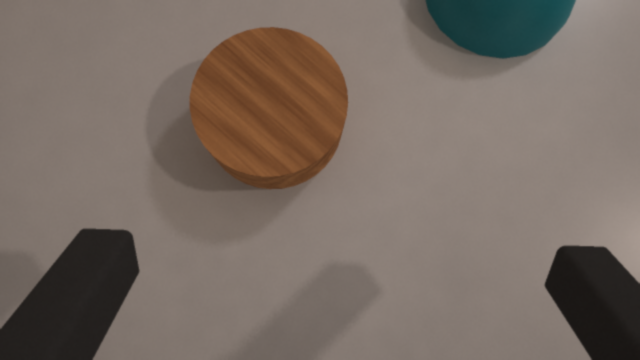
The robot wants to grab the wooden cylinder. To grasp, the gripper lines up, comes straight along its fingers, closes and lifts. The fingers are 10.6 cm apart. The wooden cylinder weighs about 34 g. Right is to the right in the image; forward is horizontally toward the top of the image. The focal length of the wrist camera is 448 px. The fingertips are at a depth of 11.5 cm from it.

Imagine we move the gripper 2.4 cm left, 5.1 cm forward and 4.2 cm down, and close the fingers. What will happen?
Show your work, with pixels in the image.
Open fingertips: (124, 116) and (411, 128)
Their height above the table: 1.2 cm
Way in: clear.
The fingers overlap it by 2.1 cm from their tips.
Width at the pads: 5.4 cm
Once gripped, the pads press on it about 5° from head-on.
Weight: about 34 g
Center of mass: (271, 111)
The pads can hold that.
Answer: It's held firmly, and lifts cleanly.

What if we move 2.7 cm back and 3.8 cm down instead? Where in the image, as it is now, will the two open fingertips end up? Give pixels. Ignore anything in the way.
(173, 342) and (497, 352)

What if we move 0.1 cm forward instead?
(137, 248) and (549, 262)
